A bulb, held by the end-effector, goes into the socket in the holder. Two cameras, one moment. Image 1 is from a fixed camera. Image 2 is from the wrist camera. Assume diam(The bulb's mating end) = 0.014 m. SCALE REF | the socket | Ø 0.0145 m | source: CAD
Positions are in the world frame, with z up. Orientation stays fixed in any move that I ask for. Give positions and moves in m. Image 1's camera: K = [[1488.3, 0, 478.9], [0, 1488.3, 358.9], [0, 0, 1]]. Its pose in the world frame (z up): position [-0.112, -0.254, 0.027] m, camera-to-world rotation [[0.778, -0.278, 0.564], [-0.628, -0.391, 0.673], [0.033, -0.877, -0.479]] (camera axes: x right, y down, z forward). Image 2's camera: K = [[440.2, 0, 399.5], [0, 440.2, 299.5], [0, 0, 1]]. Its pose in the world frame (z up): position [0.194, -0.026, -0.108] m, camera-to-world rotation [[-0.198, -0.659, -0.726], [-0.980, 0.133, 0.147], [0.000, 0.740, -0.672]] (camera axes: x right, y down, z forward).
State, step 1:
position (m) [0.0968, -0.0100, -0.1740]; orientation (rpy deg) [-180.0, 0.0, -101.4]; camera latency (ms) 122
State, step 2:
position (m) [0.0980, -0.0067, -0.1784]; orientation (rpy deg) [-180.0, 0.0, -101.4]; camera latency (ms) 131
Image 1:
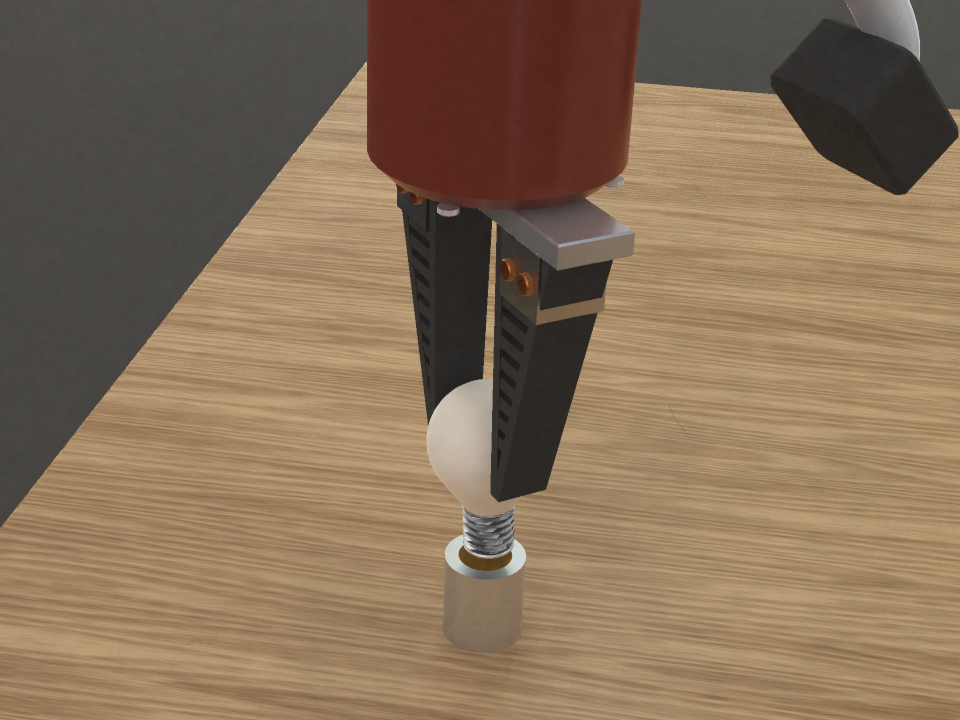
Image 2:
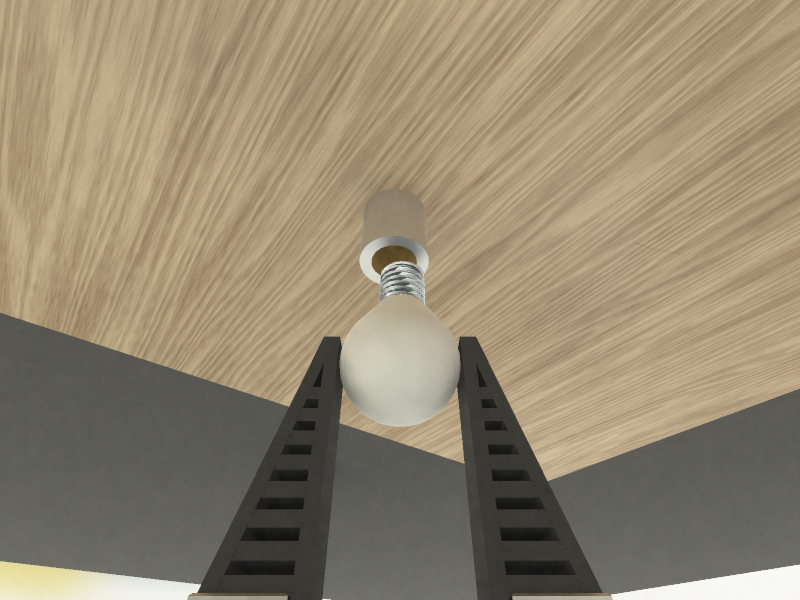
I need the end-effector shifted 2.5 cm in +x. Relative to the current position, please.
[0.0250, 0.0000, 0.0000]
